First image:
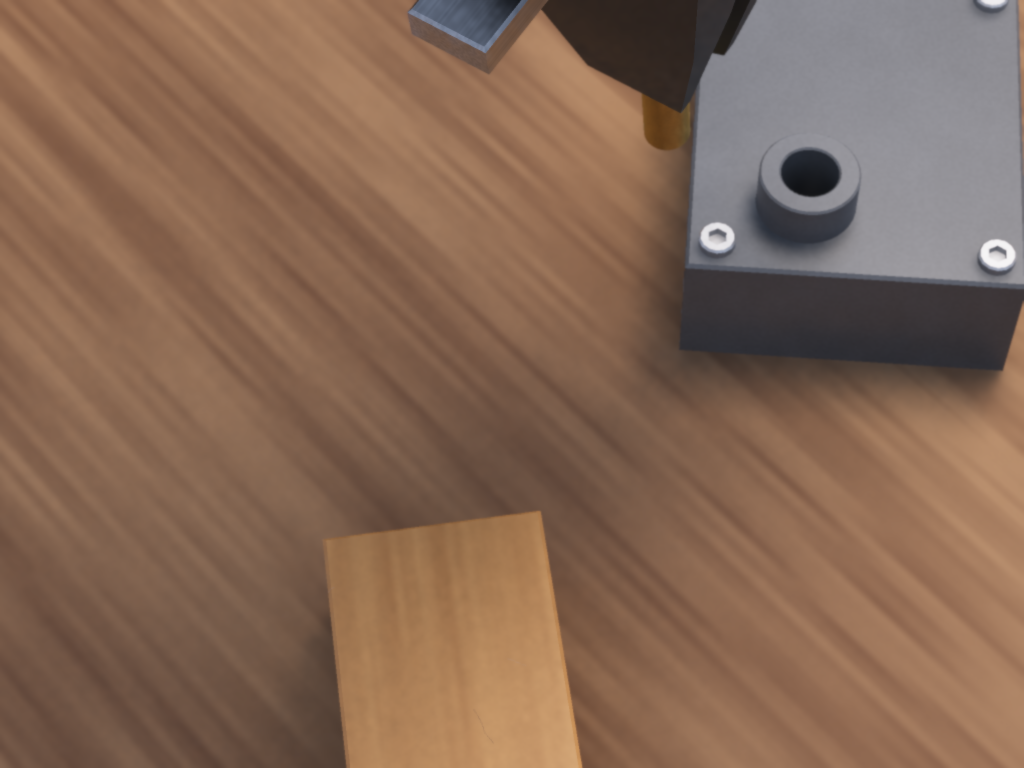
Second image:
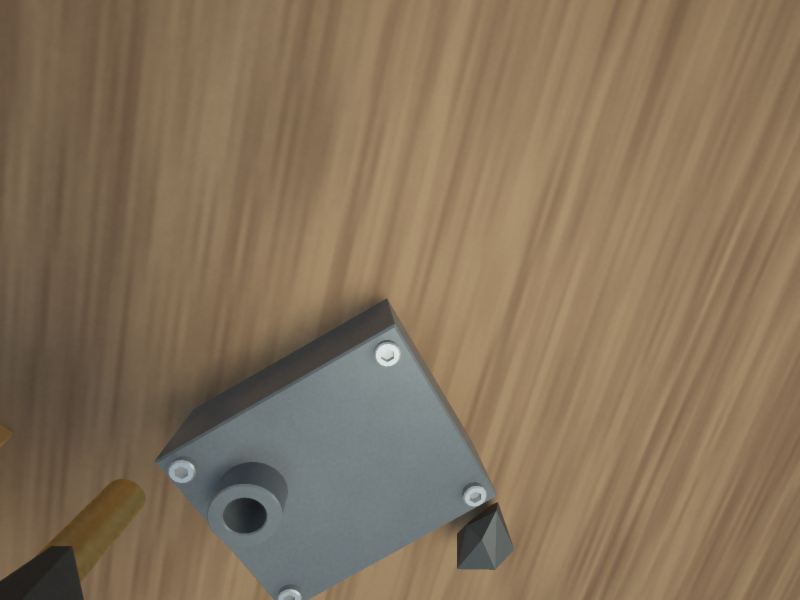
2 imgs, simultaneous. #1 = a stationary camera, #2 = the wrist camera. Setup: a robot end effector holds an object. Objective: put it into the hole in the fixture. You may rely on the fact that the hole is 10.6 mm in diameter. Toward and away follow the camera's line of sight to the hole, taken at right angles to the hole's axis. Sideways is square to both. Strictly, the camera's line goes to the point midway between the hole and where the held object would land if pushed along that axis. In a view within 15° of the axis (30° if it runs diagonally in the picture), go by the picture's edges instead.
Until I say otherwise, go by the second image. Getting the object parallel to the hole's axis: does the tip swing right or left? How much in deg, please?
Left, 5.2°
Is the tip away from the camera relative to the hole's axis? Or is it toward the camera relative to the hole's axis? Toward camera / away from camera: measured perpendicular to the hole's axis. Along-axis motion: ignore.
Toward
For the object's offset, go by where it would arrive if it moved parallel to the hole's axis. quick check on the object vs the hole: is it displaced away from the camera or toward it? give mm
toward the camera, 9 mm
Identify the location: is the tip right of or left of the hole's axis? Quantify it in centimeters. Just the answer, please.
Left, 2.5 cm
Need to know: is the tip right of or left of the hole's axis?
Left
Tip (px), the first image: (667, 130)
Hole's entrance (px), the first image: (810, 172)
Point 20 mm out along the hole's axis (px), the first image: (820, 102)
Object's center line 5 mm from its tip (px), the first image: (666, 114)
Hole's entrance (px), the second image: (244, 516)
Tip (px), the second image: (125, 496)
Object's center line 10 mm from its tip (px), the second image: (89, 535)
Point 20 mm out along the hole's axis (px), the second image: (220, 587)
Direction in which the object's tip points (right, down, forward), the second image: [0.00, -0.23, 0.97]
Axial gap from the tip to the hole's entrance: 1.6 cm
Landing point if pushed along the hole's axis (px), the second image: (161, 449)
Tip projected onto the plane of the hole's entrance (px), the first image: (664, 186)
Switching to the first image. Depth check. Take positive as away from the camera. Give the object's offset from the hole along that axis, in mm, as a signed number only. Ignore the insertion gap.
-6
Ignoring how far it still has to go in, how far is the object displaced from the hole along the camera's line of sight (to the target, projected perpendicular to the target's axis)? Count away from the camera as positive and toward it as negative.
-6 mm
